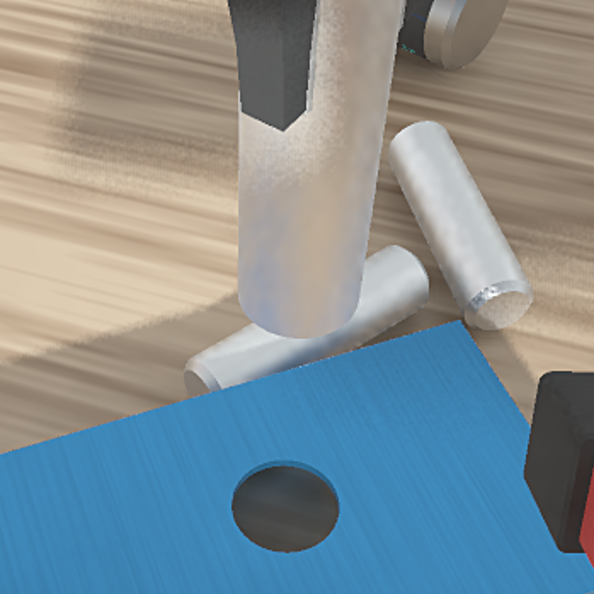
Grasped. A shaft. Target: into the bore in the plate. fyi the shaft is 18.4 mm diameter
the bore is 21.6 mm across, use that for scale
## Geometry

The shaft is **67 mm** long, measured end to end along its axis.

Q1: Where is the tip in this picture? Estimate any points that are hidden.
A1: [297, 301]
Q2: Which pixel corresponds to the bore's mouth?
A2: [285, 505]
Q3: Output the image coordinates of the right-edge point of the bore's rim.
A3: [339, 509]
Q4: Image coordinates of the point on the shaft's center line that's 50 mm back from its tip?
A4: [320, 4]
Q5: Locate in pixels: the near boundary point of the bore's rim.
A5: [281, 552]
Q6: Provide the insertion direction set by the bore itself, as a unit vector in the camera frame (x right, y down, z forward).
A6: [0.00, 0.60, 0.80]
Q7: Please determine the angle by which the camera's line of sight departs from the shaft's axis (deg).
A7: 42°
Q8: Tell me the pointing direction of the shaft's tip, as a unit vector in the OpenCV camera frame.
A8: [0.00, 0.60, 0.80]
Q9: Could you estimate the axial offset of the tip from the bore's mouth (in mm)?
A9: 61.4 mm
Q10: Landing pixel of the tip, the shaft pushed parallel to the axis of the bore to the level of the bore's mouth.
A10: [282, 510]
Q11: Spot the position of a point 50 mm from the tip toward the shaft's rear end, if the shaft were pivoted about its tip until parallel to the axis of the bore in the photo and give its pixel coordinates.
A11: [319, 3]
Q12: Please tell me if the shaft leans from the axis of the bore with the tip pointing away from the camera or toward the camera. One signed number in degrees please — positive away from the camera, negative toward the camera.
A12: 0
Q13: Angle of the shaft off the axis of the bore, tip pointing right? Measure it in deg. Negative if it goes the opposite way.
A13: 0
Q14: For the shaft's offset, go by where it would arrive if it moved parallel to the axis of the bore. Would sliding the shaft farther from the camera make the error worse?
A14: No
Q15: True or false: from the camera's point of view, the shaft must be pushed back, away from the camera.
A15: True
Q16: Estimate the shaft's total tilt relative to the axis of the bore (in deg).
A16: 0°
